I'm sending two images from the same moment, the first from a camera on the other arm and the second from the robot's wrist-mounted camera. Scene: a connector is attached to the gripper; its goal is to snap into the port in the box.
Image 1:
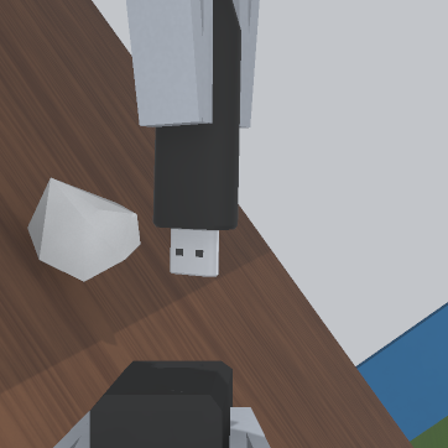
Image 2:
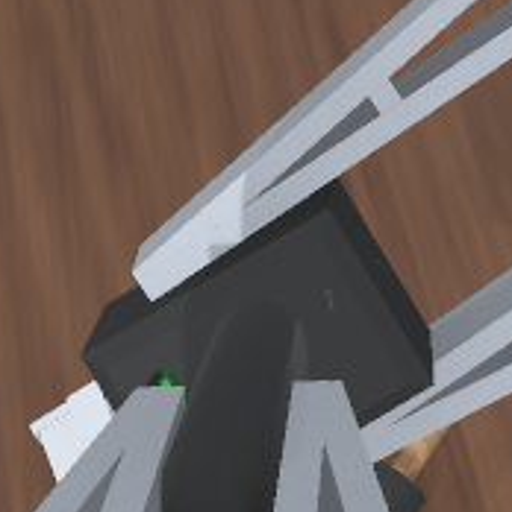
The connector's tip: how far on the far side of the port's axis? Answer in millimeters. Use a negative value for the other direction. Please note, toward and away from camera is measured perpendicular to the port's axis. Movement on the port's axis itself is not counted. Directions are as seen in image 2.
-12.0
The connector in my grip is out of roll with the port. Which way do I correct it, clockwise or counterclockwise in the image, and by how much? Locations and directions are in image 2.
Counterclockwise, by 29°.
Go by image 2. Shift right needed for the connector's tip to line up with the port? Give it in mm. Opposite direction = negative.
-6.0
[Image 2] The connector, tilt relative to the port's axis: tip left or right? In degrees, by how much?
right, 1°
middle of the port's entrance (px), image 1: [177, 365]
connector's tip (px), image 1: [193, 274]
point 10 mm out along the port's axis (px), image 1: [176, 304]
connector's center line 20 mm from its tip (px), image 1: [196, 142]
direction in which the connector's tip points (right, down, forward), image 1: [-0.02, 1.00, -0.05]
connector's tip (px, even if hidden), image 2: [268, 361]
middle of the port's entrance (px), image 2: [181, 415]
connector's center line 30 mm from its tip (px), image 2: [232, 501]
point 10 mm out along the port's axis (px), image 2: [168, 458]
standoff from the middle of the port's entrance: 16.3 mm
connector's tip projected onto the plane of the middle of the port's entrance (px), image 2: [279, 301]
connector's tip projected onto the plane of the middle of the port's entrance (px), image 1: [194, 384]
